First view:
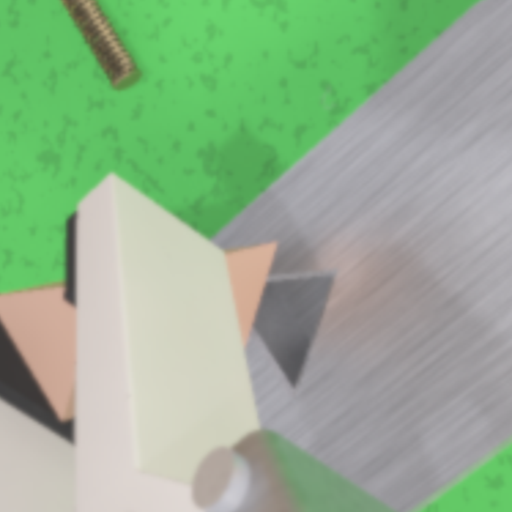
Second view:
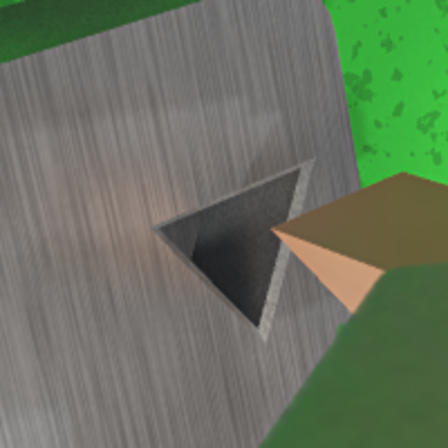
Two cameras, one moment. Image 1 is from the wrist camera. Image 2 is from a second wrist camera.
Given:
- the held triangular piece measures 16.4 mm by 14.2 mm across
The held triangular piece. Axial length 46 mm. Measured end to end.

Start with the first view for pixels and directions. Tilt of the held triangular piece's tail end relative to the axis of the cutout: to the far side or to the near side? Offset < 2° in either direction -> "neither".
neither
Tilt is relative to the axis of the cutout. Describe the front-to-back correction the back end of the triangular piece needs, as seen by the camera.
Leaning away from the camera
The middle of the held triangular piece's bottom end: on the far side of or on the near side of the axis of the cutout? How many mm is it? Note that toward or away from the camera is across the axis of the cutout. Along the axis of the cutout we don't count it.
2.3 mm to the far side
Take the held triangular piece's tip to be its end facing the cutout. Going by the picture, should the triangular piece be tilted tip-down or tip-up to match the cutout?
tip-down
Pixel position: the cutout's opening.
(281, 316)
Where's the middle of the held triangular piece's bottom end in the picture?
(231, 282)
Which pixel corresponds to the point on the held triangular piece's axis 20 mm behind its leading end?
(163, 301)
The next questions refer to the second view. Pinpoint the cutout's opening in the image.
(246, 243)
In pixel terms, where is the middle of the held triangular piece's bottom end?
(346, 240)
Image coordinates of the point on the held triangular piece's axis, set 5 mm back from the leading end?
(375, 251)
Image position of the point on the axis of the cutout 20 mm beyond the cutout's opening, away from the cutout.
(372, 284)
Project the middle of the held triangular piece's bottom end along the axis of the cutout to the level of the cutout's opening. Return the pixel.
(294, 225)
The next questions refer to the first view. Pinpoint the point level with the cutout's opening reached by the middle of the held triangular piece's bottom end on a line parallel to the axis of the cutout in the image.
(259, 279)
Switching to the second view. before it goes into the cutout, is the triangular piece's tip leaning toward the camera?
no
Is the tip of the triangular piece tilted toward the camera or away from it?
away
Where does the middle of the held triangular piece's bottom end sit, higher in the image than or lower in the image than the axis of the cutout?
higher
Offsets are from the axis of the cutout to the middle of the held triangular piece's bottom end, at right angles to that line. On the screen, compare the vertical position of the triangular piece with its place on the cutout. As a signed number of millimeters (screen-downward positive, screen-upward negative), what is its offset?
-3.3 mm
